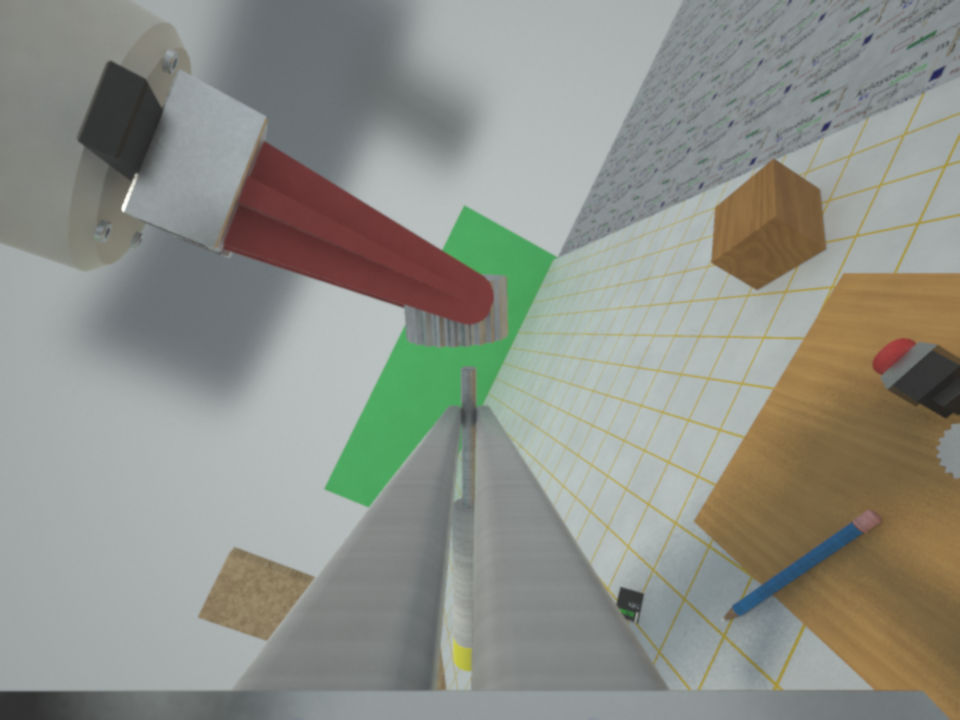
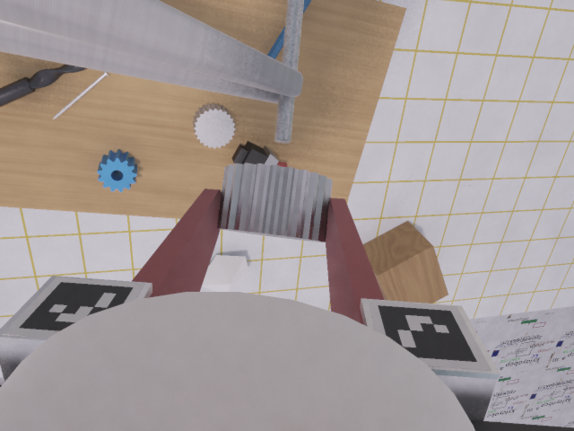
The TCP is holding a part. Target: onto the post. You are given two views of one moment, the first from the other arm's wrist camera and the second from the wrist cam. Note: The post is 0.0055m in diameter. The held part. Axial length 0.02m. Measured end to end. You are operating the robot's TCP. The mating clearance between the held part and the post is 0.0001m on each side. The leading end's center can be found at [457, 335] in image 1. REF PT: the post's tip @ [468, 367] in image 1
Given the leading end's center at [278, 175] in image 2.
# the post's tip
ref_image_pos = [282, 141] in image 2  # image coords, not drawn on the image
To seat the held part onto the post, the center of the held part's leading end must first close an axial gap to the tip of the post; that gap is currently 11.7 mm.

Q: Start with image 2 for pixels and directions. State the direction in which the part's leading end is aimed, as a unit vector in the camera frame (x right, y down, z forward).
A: [0.13, -0.99, 0.07]

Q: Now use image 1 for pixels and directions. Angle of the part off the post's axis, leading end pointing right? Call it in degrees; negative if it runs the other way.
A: 2

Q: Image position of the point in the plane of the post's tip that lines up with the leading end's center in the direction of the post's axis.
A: [457, 368]

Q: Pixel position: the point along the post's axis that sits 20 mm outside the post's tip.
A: [468, 311]

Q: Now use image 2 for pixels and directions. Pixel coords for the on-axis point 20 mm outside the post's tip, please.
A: [276, 201]

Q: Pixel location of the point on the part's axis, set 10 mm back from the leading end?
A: [274, 205]

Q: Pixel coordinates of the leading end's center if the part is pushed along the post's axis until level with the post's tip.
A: [282, 139]

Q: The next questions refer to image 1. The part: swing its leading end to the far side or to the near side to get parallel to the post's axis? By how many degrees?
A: near side, 3 deg

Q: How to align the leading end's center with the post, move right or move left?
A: right

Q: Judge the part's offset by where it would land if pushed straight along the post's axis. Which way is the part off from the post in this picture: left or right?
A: left

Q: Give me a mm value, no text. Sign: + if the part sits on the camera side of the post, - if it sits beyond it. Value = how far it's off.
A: 1.7

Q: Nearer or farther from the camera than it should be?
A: nearer

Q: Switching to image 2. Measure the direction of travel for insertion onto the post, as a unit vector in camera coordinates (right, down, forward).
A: [0.10, -1.00, 0.01]
